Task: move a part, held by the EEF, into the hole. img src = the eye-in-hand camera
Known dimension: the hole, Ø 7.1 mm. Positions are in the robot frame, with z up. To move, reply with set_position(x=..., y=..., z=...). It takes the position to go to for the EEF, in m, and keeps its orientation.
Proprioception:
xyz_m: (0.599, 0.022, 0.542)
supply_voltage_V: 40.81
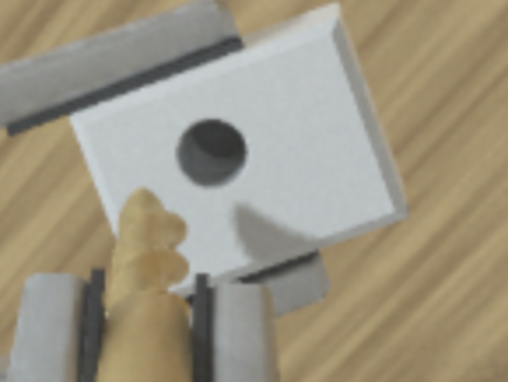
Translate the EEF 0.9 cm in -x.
set_position(x=0.590, y=0.022, z=0.542)
